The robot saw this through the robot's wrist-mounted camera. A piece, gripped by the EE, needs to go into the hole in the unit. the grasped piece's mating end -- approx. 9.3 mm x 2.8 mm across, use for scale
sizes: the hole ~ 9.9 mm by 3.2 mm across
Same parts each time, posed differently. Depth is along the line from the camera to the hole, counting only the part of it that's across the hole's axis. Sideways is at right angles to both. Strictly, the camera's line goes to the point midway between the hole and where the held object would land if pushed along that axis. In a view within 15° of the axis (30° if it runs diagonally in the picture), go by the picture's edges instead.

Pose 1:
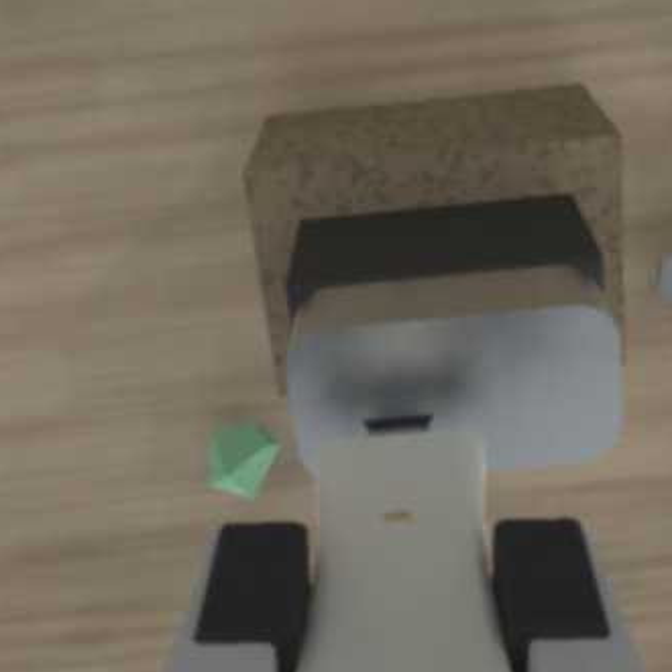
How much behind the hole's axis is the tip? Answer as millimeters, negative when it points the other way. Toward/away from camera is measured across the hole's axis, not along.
0.0

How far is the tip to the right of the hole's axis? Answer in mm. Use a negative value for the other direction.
0.0

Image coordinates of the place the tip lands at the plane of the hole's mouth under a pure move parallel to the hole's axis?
x=399, y=428

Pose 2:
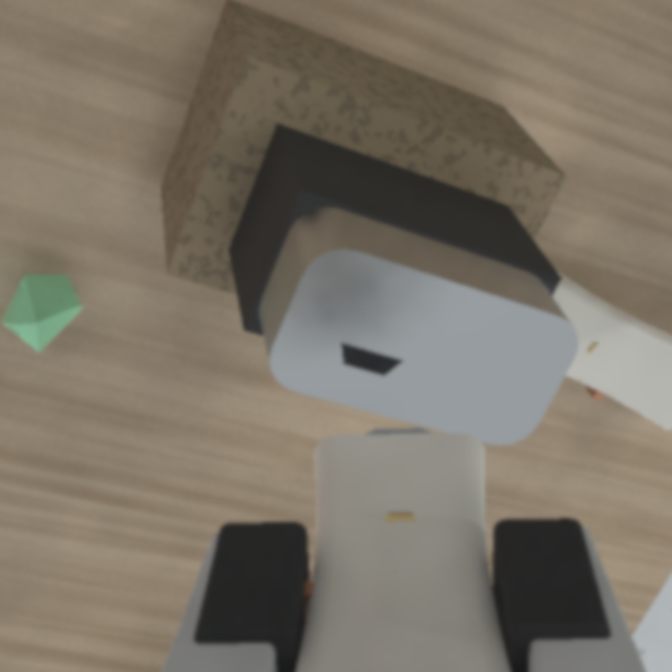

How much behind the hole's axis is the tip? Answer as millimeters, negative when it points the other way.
2.6

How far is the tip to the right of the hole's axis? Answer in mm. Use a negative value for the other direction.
0.5

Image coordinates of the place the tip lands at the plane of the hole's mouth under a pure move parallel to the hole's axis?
x=376, y=374

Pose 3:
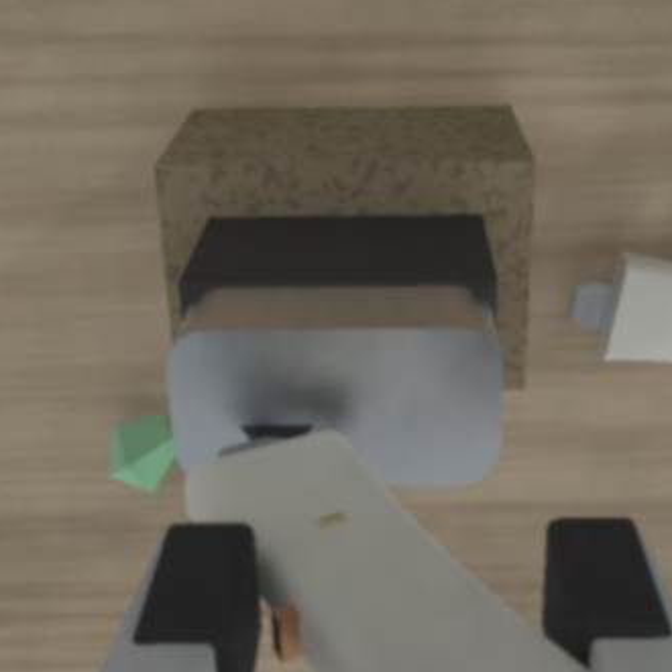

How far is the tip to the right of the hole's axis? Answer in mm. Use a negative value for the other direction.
-3.8

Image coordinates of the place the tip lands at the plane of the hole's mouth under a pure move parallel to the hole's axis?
x=248, y=434

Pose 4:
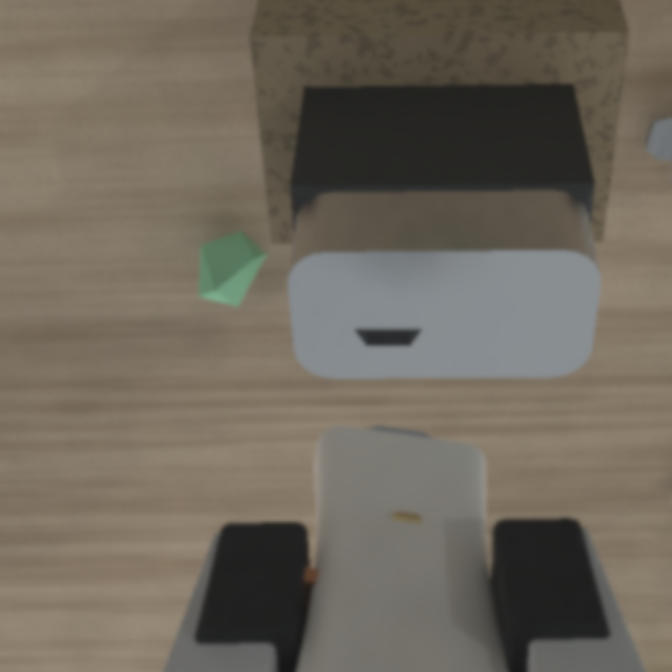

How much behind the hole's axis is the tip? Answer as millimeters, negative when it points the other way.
-0.1

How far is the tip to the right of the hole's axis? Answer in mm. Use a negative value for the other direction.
1.7

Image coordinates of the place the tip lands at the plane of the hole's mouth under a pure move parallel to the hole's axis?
x=400, y=337

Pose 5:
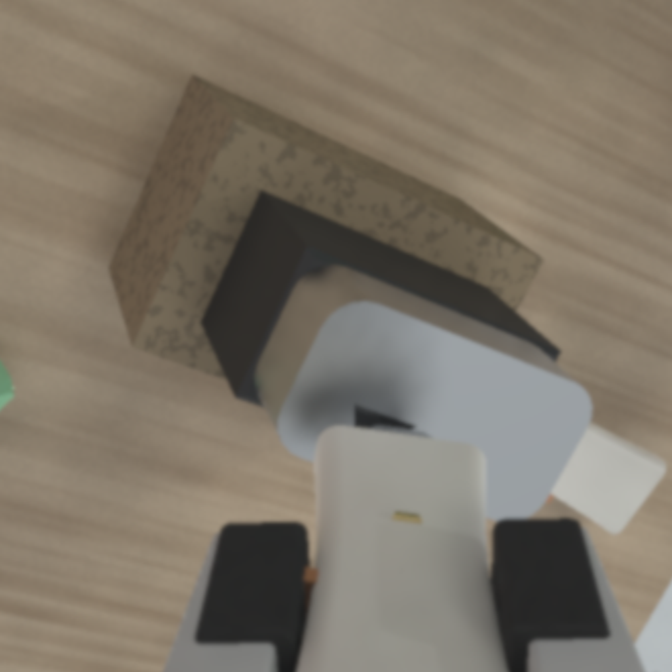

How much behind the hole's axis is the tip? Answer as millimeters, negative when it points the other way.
1.5

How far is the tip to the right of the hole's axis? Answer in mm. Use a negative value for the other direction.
1.3

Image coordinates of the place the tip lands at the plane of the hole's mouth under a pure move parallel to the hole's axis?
x=394, y=427

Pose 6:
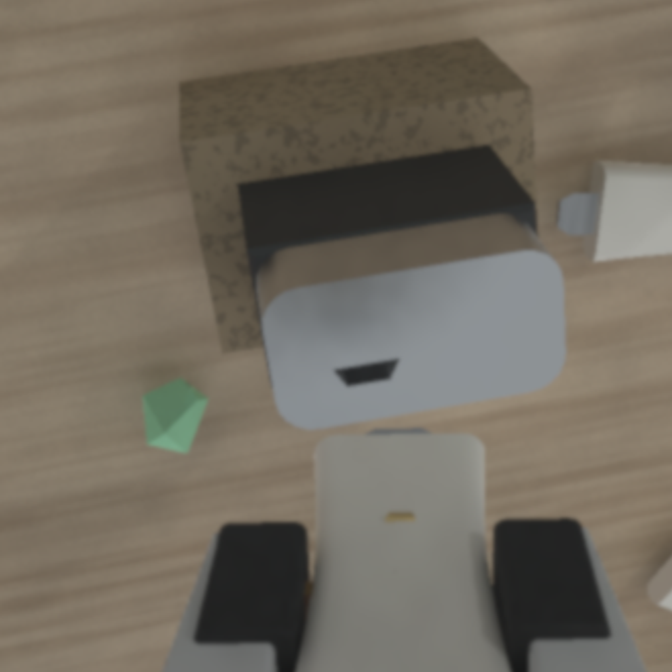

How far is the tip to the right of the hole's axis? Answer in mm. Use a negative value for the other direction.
1.6

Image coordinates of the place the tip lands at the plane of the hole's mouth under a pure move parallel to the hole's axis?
x=378, y=371

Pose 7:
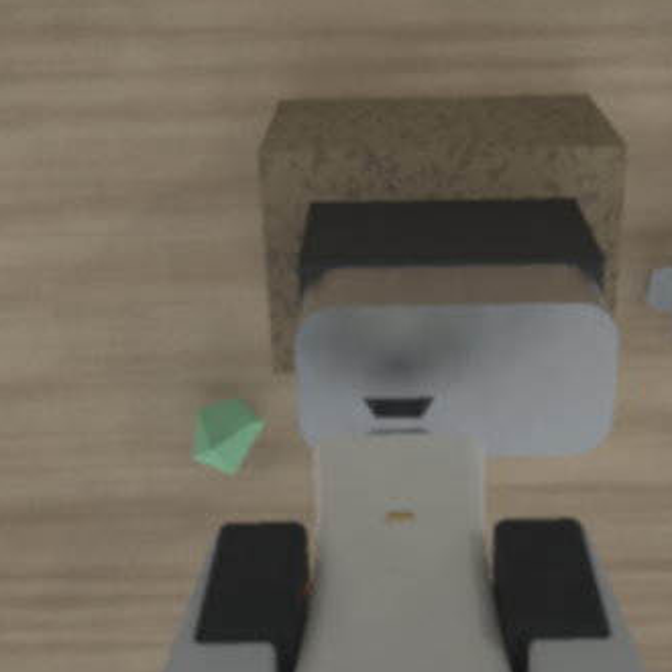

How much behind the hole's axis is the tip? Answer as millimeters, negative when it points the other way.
0.0

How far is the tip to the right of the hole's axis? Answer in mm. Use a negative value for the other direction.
0.0

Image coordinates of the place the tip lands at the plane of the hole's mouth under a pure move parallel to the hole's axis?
x=398, y=408

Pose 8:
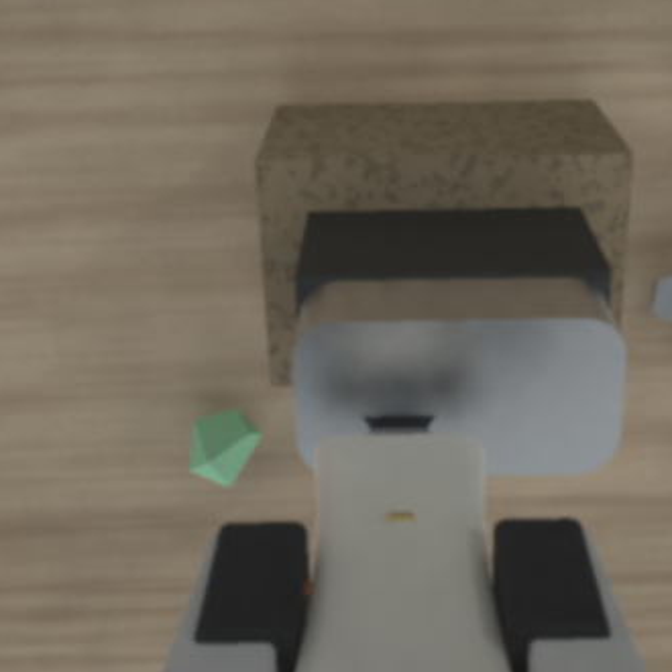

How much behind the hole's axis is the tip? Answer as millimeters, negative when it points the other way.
0.1

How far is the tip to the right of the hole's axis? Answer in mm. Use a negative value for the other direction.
0.0

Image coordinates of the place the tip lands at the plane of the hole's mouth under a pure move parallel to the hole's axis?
x=399, y=427
